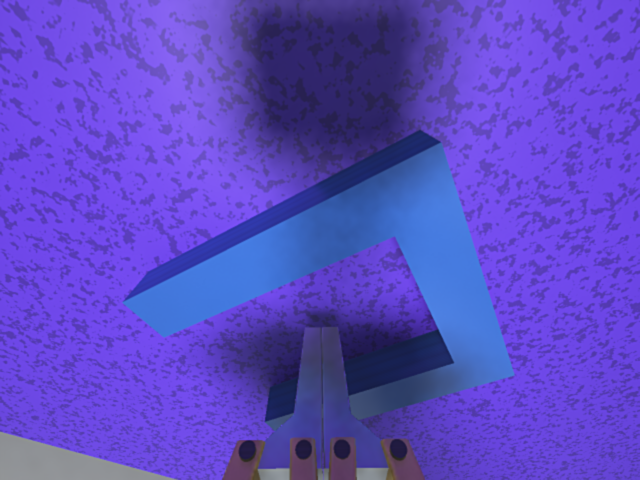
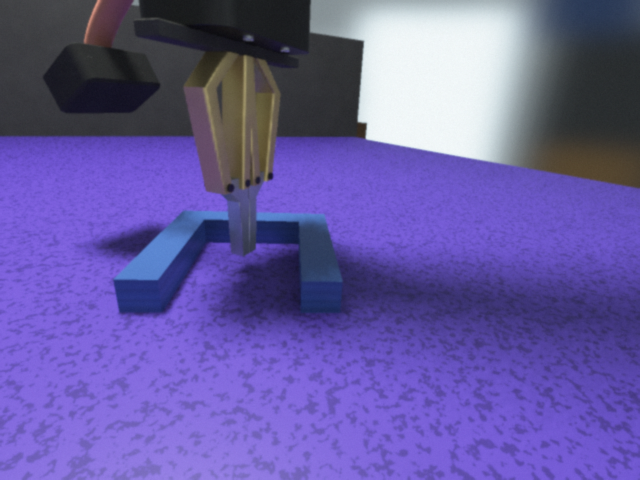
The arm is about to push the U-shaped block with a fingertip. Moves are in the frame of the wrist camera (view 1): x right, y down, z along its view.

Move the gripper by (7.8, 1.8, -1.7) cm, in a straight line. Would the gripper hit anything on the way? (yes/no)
no
